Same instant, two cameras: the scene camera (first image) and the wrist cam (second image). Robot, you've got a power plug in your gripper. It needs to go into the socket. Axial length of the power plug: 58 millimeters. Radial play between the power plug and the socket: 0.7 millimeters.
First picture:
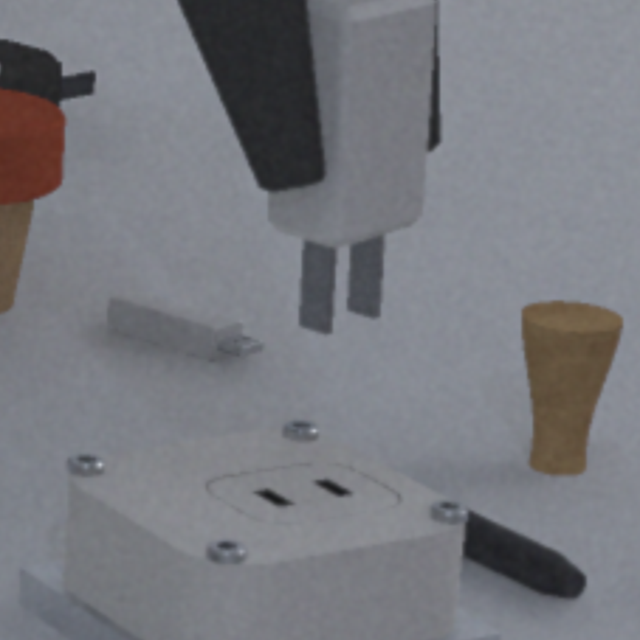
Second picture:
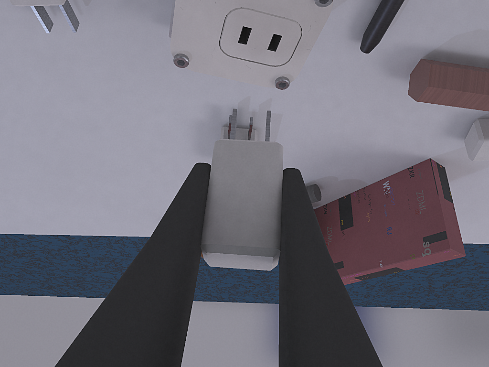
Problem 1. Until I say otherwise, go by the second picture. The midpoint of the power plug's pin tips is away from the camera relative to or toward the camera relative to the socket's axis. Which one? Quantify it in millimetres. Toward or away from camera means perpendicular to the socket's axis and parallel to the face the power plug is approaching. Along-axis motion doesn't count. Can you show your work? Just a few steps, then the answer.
The second picture: tip at (251, 114), socket at (259, 39)
The first picture: tip at (339, 323), socket at (303, 492)
Let g be the gap along the axis, d the offset away from the second picture's camera, and s the offset to the right in the second picture
s ≈ -1.9 mm
In the second picture it looks 26.9 mm out along the axis: 0.65 g + 0.76 d + 0.01 s = 26.9
In the first picture it looks 29.5 mm out along the axis: 0.94 g - 0.22 d + 0.27 s = 29.5
Solving: g = 33.5 mm, d = 6.8 mm
So: 6.8 mm away

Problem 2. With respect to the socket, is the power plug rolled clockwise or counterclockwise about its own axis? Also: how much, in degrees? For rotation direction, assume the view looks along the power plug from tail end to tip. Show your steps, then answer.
Across its tip, its midline runs from (233, 113) to (270, 115)
Matched to the socket, that would run from (233, 110) to (269, 118)
So it's rolled about 15° counterclockwise
So: 15° counterclockwise

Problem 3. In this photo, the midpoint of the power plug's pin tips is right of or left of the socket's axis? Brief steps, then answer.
Tip at (251, 114), socket at (259, 39)
Gap along the axis ≈ 33.6 mm
Pushed straight in, it lands at (254, 51)
Its miss has a component of 4.5 px left
Scale that way ≈ 2.41 px/mm
Offset = 4.5 / 2.41 = 1.9 mm
So: Left

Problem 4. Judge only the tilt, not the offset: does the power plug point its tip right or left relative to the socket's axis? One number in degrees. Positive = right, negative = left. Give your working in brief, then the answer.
Tip at (251, 114)
50 mm back along its center line: (242, 236)
If it were straight, that would be at (246, 237)
The difference has a component of 4.2 px left
At about 3.14 px/mm, that's 4.2 / 3.14 = 1.3 mm
Its tail end leans asin(1.3 / 50) = 1° that way, so its tip points right
So: 1
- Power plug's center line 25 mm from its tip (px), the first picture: (347, 183)
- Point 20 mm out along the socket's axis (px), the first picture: (311, 385)
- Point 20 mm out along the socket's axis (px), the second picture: (258, 75)
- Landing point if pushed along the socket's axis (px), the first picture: (324, 505)
